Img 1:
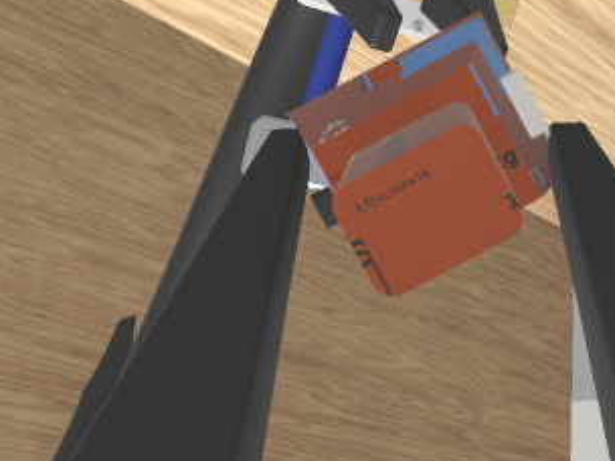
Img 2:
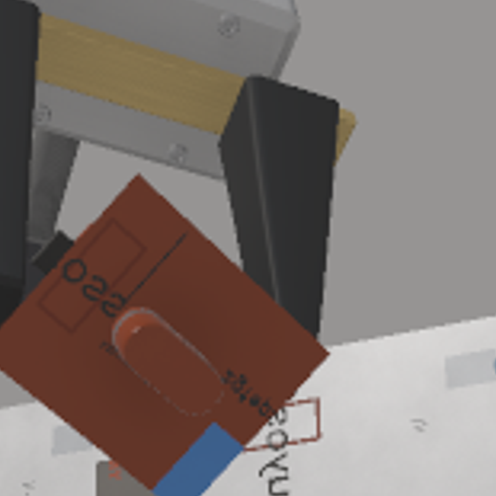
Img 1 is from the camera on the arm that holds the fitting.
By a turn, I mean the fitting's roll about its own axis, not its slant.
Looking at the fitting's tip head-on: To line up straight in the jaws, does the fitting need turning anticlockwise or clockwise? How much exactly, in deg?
Anticlockwise, 27 deg
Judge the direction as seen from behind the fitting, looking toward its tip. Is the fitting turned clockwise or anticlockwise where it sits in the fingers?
Anticlockwise
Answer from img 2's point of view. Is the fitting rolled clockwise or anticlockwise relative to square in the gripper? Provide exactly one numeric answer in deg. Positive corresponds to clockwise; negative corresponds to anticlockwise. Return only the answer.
27
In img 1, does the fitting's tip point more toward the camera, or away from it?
Away
